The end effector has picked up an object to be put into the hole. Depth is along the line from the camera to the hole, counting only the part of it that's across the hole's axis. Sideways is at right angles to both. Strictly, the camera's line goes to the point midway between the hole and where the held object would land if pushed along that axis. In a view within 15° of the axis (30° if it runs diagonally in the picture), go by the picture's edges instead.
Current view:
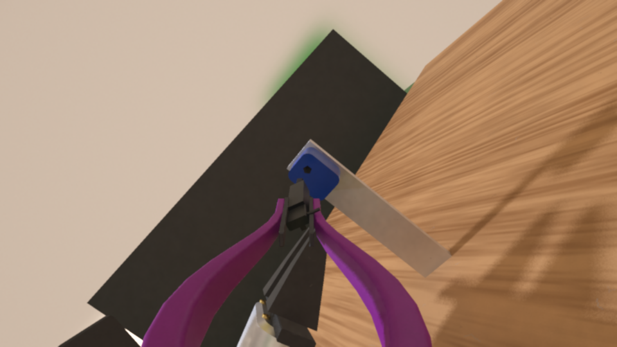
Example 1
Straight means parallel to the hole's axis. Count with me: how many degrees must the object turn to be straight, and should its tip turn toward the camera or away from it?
5 degrees, toward the camera.

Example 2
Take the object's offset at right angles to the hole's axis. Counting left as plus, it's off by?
1.4 mm

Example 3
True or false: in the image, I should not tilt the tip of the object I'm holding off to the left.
True

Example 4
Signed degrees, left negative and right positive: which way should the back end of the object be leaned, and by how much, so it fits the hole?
-7°

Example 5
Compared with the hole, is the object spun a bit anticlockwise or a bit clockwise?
clockwise
